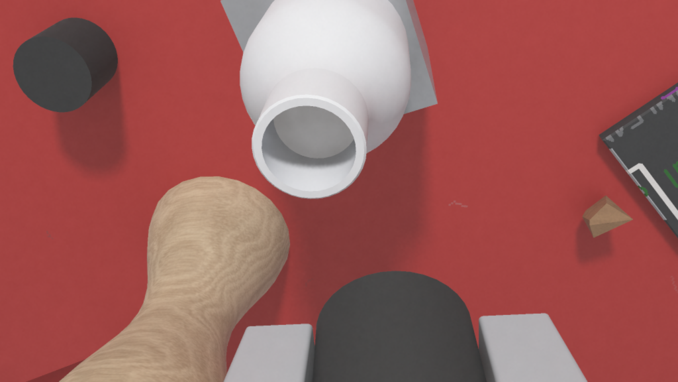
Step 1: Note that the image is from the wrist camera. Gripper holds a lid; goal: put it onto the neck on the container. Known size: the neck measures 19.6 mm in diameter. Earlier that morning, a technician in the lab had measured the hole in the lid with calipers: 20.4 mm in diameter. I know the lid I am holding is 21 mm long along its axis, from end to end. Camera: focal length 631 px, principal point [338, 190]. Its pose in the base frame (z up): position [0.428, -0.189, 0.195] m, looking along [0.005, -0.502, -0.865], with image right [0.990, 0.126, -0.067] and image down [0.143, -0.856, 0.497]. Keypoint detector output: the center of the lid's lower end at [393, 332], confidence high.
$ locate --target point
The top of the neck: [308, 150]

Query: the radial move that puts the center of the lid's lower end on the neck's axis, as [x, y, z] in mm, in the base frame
[-17.2, 16.6, 0.0]

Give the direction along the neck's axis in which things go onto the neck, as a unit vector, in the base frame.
[0.00, 0.00, -1.00]

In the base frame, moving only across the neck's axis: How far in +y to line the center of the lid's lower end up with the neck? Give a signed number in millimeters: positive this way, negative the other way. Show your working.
Move right ≈ -16.3 mm, along [1.00, 0.05, 0.00]
Move away from the camera ≈ -17.5 mm, along [0.05, -1.00, 0.00]
y: -16.3 × 0.05 + -17.5 × -1.0 = 16.7 mm
Final answer: 16.7

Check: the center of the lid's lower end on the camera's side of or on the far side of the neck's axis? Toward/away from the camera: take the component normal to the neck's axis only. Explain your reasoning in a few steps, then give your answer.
Leading end at [393, 332], neck at [308, 150]
Gap along the axis ≈ 23.2 mm
Pushed straight on, it lands at [392, 244]
Its miss has a component of 85.8 px away from the camera
Scale that way ≈ 4.89 px/mm
Offset = 85.8 / 4.89 = 17.5 mm
Final answer: far side

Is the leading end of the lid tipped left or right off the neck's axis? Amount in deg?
left, 3°

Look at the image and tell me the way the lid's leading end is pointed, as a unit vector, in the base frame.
[-0.05, -0.01, -1.00]

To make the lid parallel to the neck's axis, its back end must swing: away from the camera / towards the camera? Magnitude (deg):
0°

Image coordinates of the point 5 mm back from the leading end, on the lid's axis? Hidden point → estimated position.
[395, 356]

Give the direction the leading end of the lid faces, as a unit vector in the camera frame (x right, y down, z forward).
[0.02, -0.49, 0.87]

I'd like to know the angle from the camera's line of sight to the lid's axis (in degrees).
42°

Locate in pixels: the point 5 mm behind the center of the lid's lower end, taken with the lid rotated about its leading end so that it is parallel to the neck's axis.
[393, 356]

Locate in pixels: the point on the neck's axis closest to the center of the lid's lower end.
[290, 224]

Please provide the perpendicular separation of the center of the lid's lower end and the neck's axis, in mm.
23.9 mm
